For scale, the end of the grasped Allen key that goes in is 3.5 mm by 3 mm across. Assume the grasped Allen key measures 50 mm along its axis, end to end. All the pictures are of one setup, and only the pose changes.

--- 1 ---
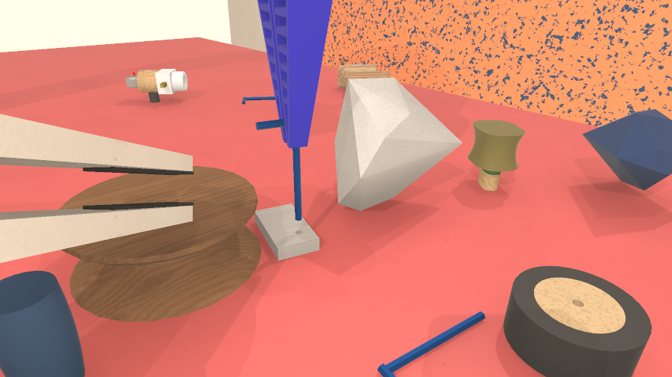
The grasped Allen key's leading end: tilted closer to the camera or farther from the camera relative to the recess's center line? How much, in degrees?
0 deg
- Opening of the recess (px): [298, 232]

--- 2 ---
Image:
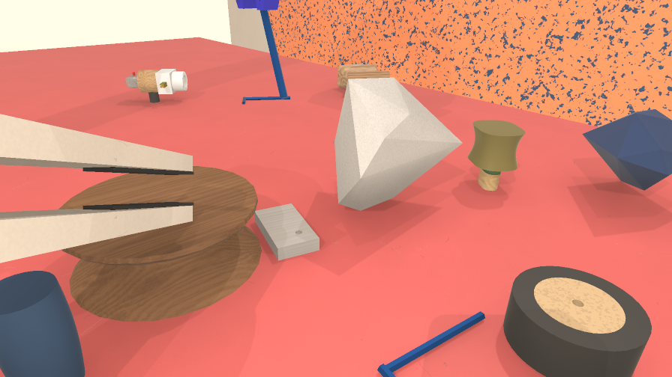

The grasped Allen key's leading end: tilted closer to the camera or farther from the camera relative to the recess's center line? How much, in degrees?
28 deg closer
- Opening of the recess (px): [298, 232]

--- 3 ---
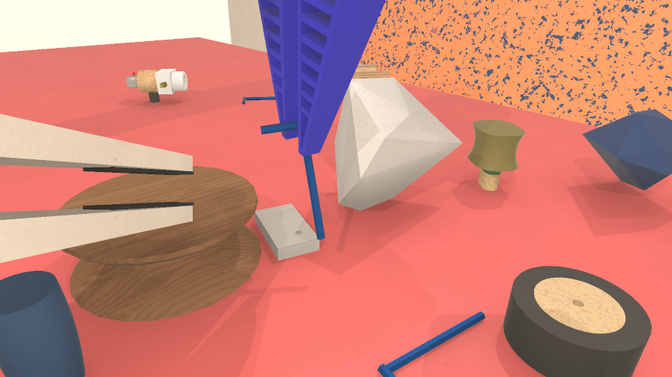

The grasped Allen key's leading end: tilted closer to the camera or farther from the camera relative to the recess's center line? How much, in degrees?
22 deg closer
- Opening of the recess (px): [298, 232]

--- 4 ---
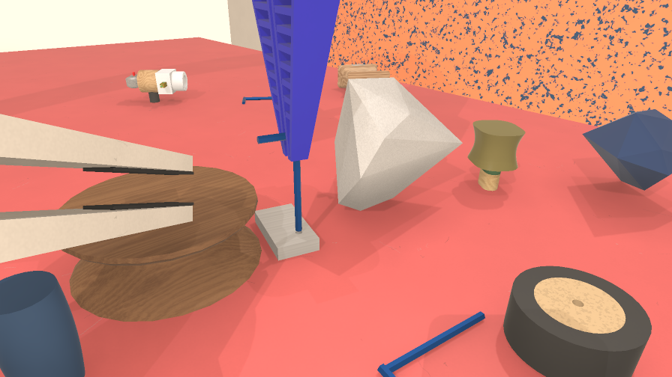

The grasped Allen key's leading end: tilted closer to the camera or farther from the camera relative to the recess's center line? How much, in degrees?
0 deg
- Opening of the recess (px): [298, 232]

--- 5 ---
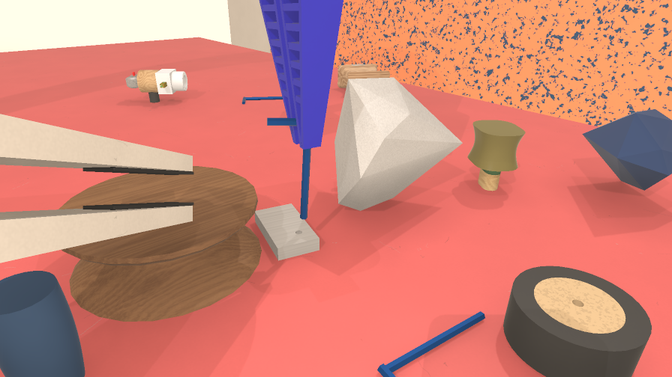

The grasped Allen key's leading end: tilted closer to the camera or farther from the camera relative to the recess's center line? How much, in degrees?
4 deg farther
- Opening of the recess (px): [298, 232]

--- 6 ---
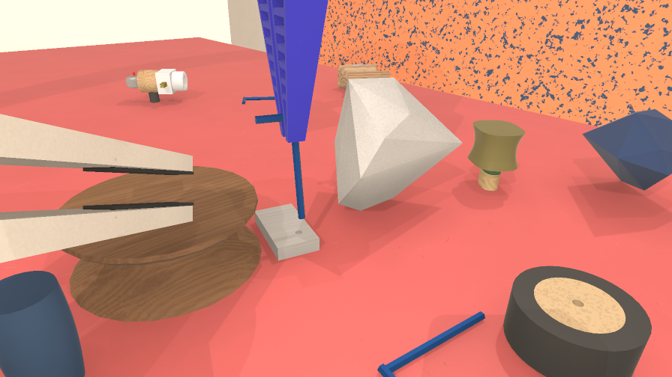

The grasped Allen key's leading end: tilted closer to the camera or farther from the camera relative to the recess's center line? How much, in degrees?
12 deg closer
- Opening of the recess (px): [298, 232]

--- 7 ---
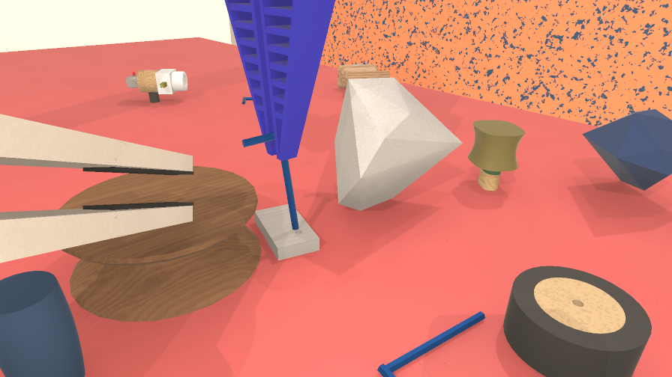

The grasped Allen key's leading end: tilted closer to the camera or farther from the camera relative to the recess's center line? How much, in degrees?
1 deg closer
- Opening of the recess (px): [298, 232]

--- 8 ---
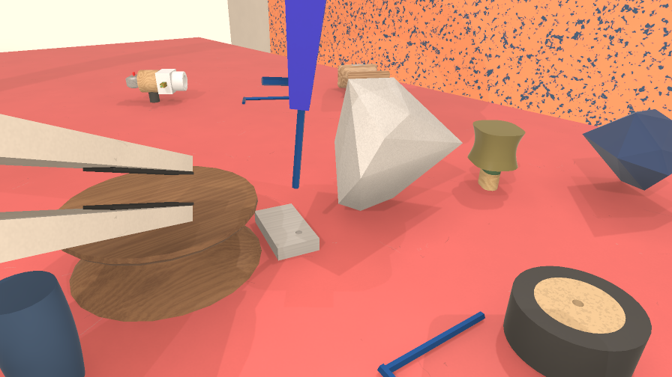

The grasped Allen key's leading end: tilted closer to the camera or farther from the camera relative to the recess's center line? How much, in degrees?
1 deg farther
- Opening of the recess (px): [298, 232]
